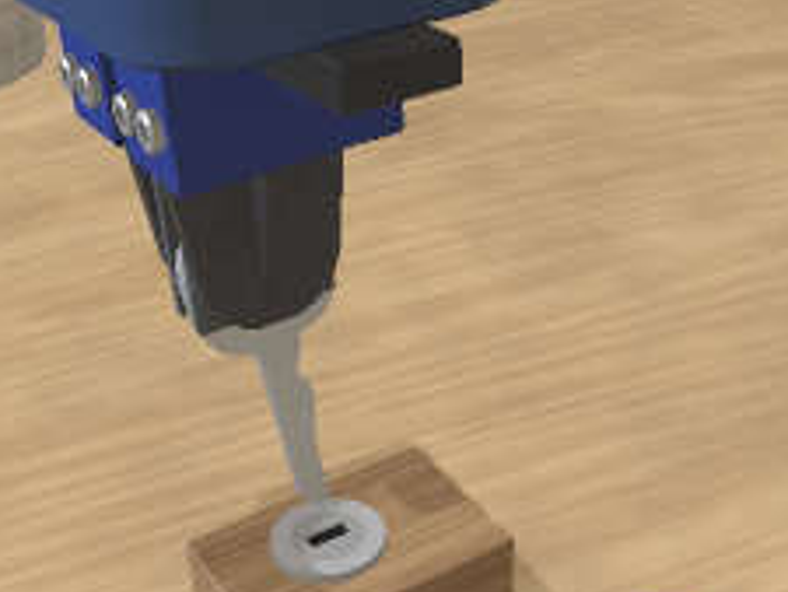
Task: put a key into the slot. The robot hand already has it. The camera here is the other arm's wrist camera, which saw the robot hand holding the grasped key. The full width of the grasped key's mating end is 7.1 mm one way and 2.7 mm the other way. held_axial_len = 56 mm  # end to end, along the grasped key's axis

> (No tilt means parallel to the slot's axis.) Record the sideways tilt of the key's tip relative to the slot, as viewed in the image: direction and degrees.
Right, 7.2°
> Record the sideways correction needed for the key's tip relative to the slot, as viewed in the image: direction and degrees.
Left, 7.2°
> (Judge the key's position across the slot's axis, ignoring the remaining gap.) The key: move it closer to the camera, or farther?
Closer
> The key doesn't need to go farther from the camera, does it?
No, it doesn't.
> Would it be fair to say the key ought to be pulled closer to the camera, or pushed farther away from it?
pulled
